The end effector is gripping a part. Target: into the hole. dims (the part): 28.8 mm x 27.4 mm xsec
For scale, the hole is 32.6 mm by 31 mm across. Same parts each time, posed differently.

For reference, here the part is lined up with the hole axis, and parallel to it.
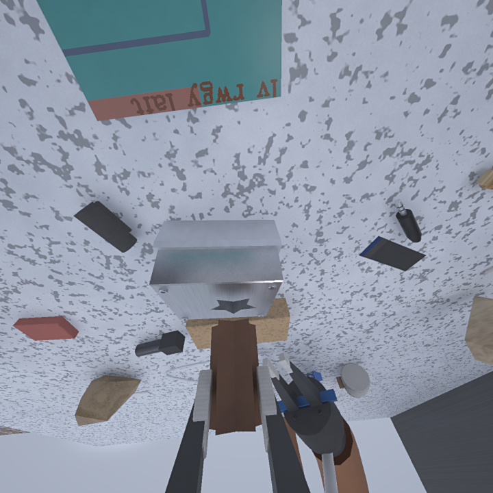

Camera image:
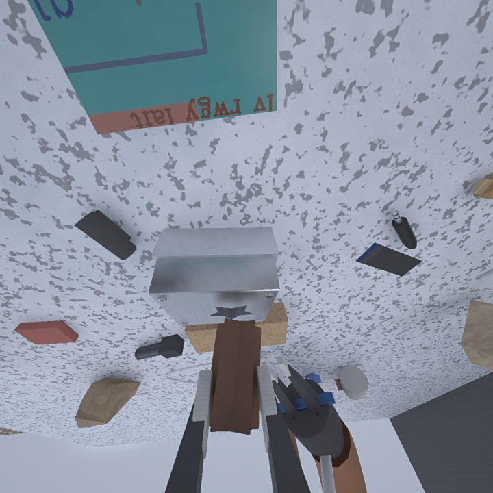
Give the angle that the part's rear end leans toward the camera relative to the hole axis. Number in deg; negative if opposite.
0.0

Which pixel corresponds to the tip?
(239,324)

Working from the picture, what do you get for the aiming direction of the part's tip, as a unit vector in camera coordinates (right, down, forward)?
[0.07, -0.81, 0.58]

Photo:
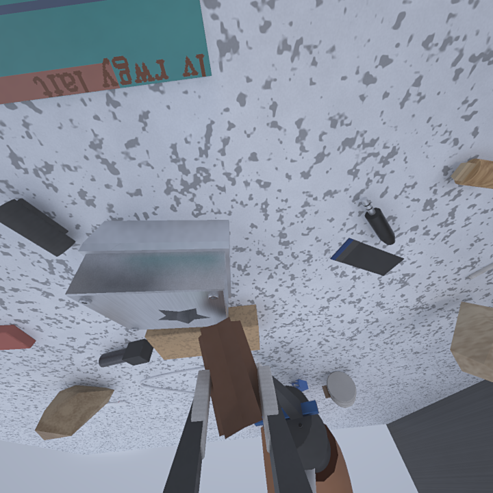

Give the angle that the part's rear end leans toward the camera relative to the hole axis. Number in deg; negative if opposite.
4.3

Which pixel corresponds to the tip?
(218,327)

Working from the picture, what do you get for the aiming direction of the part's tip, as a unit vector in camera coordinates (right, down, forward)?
[-0.36, -0.75, 0.55]

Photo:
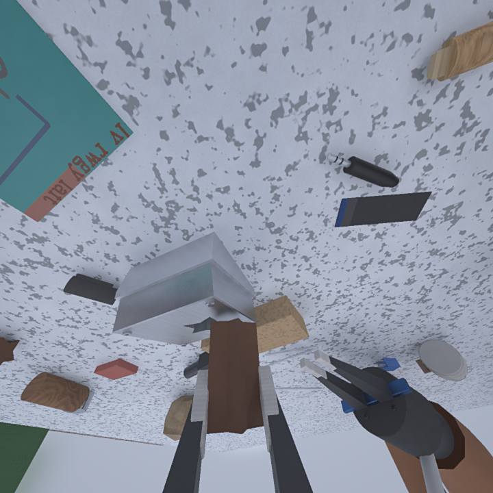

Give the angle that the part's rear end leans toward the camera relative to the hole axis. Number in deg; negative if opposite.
-3.5

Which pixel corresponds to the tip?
(232,324)

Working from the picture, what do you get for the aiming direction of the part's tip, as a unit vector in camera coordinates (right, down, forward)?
[-0.06, -0.82, 0.58]

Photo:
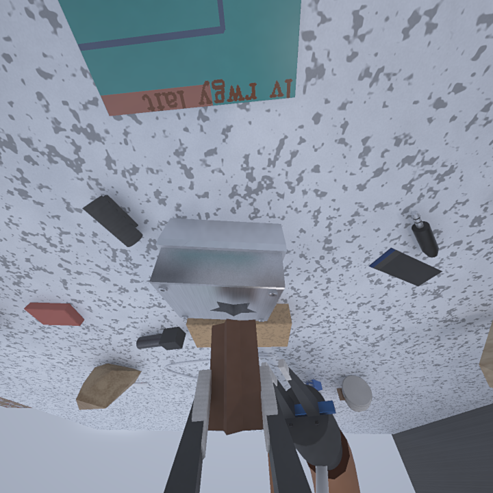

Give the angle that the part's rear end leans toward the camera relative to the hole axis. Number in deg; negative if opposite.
0.4

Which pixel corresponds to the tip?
(235,324)

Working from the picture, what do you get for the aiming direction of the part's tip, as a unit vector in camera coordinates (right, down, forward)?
[-0.06, -0.82, 0.58]

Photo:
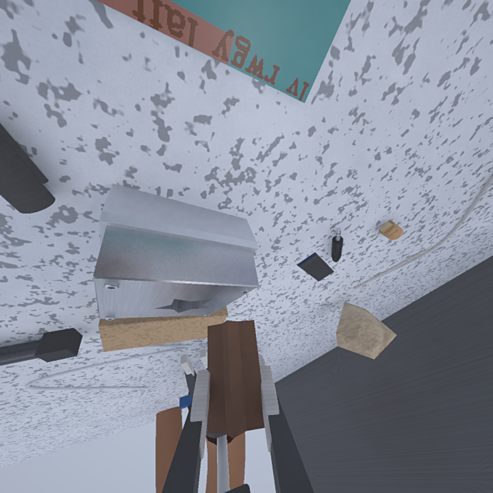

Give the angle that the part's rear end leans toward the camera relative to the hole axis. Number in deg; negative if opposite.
0.9

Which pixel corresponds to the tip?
(232,324)

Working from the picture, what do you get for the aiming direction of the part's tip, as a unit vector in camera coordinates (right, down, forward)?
[-0.10, -0.85, 0.51]

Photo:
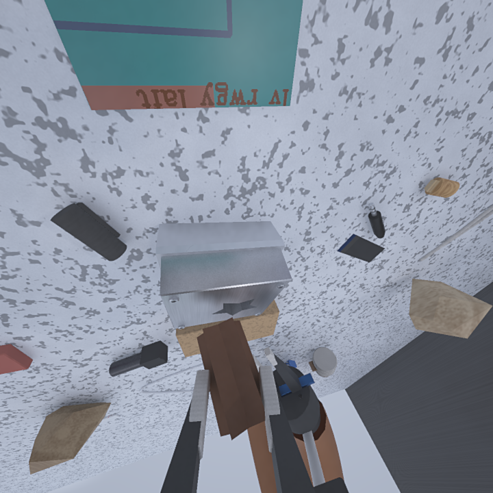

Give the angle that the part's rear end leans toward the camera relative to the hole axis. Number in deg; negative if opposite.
-1.4

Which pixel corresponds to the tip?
(218,327)

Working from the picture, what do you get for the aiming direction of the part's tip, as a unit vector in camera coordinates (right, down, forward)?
[-0.37, -0.79, 0.49]

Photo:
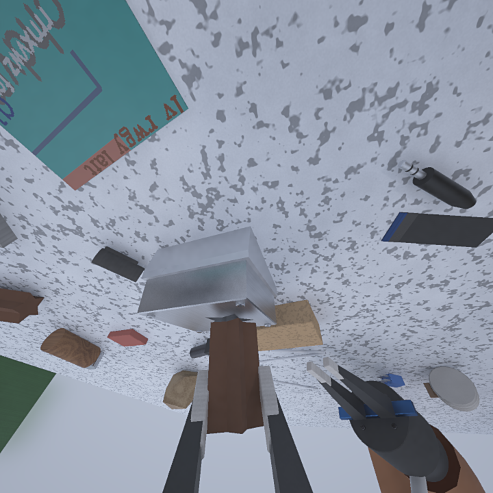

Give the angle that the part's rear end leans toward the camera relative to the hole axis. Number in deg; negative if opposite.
1.7

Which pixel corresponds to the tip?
(232,324)

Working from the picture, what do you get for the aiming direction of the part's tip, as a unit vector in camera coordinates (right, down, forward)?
[-0.06, -0.82, 0.58]
